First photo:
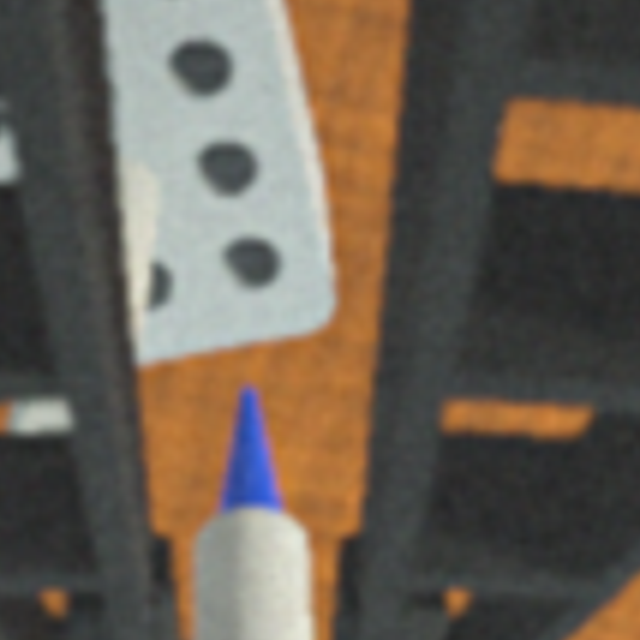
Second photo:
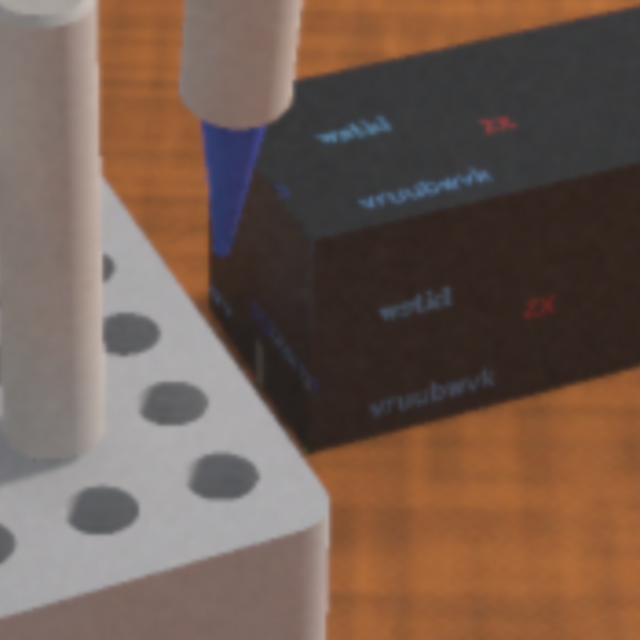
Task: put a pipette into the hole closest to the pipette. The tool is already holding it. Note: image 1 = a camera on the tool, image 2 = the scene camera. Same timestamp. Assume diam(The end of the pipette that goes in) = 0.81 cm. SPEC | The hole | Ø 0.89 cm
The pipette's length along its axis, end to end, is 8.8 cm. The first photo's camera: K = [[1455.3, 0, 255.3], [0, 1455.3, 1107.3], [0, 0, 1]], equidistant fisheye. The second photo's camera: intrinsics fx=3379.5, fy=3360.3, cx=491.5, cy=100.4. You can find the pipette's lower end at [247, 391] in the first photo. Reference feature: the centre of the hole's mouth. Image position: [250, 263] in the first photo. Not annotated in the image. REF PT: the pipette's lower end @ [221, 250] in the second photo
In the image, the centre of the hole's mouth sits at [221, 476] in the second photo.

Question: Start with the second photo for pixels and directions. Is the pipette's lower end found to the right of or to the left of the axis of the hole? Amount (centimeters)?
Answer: 0.0 cm

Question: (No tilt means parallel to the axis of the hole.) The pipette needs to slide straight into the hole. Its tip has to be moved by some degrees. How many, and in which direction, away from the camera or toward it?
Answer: 11 degrees, toward the camera.

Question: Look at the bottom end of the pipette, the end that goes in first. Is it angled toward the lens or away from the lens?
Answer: away

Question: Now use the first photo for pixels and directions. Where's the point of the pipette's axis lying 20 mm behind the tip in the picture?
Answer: [250, 508]

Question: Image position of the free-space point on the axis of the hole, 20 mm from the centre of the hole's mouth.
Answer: [250, 330]

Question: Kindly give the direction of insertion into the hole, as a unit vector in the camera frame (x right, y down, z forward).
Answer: [0.00, -0.86, 0.51]

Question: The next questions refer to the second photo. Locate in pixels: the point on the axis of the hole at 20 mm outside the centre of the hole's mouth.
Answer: [222, 344]

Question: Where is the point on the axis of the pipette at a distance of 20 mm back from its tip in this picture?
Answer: [232, 126]

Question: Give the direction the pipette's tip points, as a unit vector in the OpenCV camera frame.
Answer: [-0.11, 0.71, 0.69]

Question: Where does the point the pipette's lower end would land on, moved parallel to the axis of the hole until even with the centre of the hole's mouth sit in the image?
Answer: [220, 481]

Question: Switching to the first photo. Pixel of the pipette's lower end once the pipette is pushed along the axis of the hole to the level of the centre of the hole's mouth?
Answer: [248, 269]
